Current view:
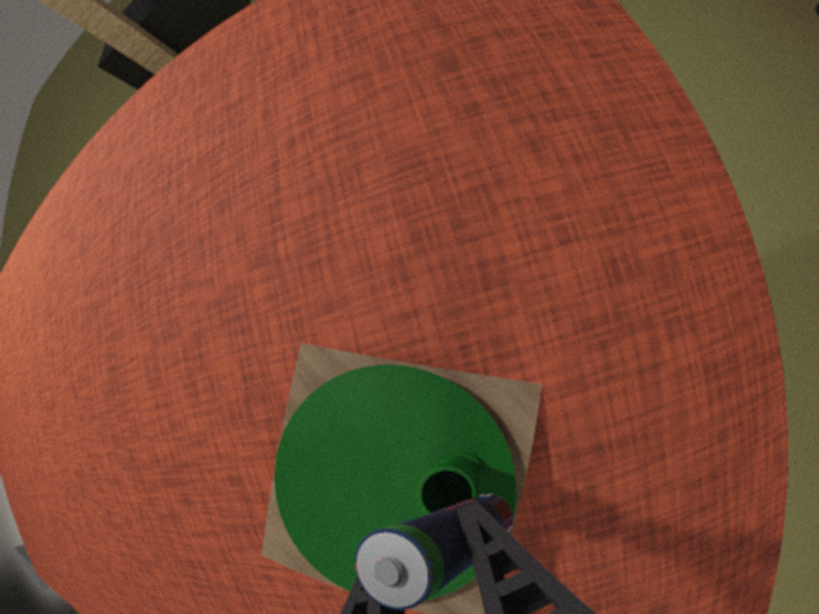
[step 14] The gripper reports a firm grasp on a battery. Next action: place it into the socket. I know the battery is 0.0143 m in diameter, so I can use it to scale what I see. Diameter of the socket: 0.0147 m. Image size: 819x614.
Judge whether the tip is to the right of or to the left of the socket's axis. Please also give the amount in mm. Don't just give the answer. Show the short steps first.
Tip at (488, 518), socket at (446, 494)
Gap along the axis ≈ 3.6 mm
Pushed straight in, it lands at (488, 515)
Its miss has a component of 42.0 px right
Scale that way ≈ 3.52 px/mm
Offset = 42.0 / 3.52 = 11.9 mm
Answer: Right, 11.9 mm

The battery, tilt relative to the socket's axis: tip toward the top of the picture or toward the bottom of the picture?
Down

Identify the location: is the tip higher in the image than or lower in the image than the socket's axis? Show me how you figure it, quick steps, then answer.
Tip at (488, 518), socket at (446, 494)
Gap along the axis ≈ 3.6 mm
Pushed straight in, it lands at (488, 515)
Its miss has a component of 20.5 px toward the bottom of the picture
Scale that way ≈ 3.29 px/mm
Offset = 20.5 / 3.29 = 6.2 mm
Answer: Lower

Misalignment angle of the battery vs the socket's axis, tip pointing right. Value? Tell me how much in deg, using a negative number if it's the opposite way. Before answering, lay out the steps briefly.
Tip at (488, 518)
50 mm back along its center line: (390, 570)
If it were straight, that would be at (484, 603)
The difference has a component of 97.0 px left
At about 6.68 px/mm, that's 97.0 / 6.68 = 14.5 mm
Its back end leans asin(14.5 / 50) = 17° that way, so its tip points right
Answer: +17

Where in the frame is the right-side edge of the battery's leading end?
(513, 519)

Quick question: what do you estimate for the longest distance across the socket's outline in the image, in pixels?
51 px

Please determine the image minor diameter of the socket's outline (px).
48 px

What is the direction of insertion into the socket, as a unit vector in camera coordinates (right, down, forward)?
[0.20, 0.27, 0.94]

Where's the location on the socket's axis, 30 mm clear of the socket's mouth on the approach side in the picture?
(429, 523)

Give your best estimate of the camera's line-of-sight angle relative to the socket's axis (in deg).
14 degrees

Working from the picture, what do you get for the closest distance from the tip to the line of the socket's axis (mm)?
13.5 mm
